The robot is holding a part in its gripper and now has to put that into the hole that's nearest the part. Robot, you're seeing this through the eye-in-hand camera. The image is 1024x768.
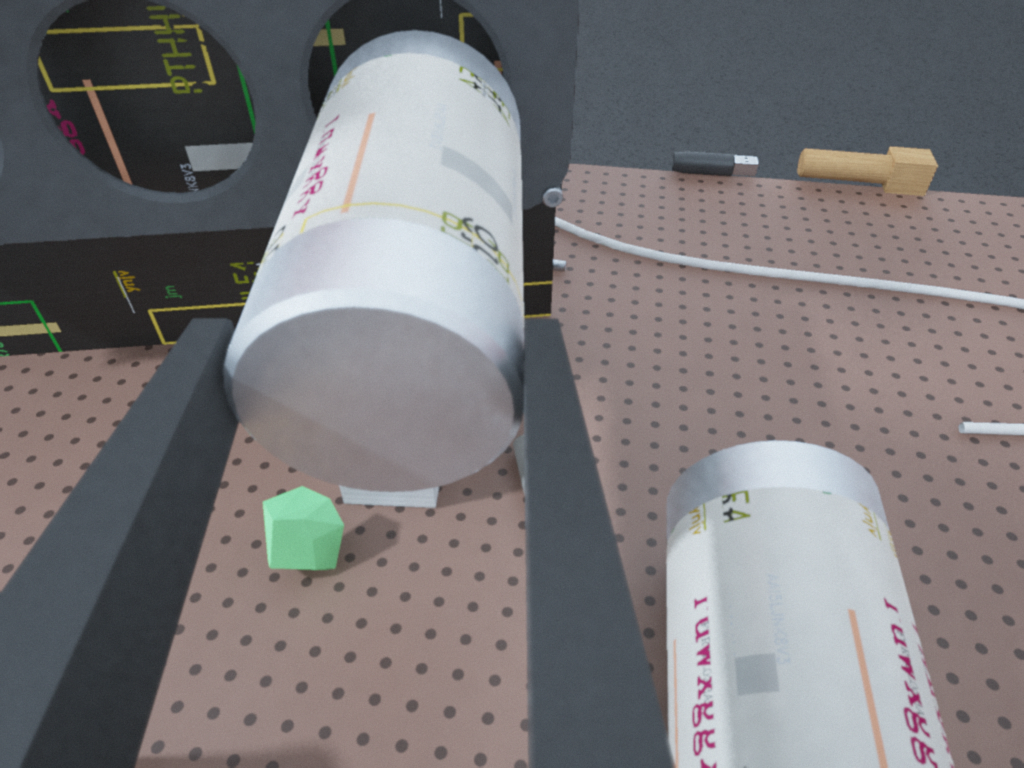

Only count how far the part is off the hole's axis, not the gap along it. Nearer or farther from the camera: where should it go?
nearer

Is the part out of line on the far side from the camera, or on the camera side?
On the far side from the camera, 6.3 mm.

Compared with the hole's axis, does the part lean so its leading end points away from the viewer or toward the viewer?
Toward

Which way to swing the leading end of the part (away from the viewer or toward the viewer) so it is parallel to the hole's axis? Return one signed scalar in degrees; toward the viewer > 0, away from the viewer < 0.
-3

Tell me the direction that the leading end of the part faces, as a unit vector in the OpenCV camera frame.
[0.00, -0.73, 0.69]

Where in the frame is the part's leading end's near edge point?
(420, 35)

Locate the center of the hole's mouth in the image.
(408, 94)

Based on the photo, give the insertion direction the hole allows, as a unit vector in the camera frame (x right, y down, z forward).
[-0.11, -0.69, 0.71]

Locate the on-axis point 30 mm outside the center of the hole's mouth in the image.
(409, 141)

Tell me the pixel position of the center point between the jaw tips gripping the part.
(382, 347)

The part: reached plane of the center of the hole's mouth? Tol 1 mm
No

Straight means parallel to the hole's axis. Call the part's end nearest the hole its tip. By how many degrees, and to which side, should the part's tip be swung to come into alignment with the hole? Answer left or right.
6 degrees, left

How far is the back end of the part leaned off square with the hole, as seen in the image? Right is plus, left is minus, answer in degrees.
-6°

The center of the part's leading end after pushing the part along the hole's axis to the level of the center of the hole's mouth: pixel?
(423, 115)

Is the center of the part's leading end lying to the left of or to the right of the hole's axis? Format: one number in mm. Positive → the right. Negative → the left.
4.1

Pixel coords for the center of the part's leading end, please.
(424, 127)
